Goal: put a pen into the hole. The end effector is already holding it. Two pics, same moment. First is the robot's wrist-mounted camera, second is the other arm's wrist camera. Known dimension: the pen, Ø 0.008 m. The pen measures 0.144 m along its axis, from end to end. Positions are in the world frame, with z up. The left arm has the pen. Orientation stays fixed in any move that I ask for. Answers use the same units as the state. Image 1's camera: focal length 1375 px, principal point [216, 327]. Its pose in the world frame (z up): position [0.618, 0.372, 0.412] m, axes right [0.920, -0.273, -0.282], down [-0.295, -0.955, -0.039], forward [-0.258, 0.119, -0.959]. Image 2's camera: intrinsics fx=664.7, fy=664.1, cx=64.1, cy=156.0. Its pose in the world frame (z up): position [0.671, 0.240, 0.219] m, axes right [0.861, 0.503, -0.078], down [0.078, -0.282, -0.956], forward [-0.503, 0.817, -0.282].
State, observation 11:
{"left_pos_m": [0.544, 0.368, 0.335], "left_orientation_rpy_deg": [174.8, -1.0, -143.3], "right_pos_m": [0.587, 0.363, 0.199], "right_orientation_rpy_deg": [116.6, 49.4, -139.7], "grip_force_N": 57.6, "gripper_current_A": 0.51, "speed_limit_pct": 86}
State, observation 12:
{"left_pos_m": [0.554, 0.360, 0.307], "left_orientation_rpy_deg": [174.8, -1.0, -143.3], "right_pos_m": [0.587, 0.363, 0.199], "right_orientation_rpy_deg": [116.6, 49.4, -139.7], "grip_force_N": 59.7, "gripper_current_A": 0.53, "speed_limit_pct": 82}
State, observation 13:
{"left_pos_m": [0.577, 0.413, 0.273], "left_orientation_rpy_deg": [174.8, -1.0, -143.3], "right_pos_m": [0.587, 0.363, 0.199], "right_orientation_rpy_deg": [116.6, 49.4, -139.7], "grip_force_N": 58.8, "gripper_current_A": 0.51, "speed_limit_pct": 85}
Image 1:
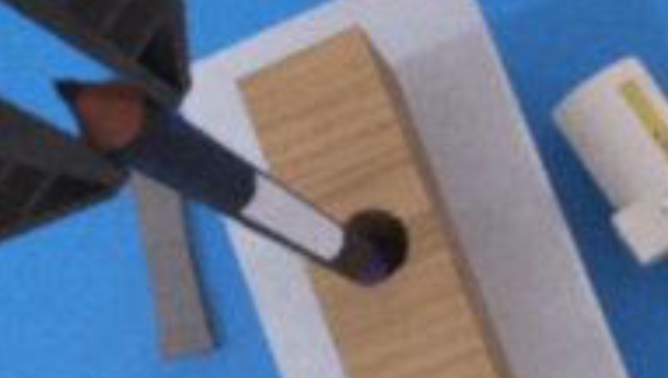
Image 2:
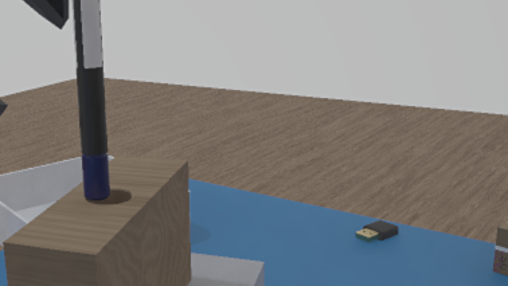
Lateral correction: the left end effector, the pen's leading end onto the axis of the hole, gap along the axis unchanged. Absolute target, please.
[0.579, 0.417, 0.273]

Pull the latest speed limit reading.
85%

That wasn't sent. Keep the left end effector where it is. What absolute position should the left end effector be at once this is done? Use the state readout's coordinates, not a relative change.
[0.577, 0.413, 0.273]
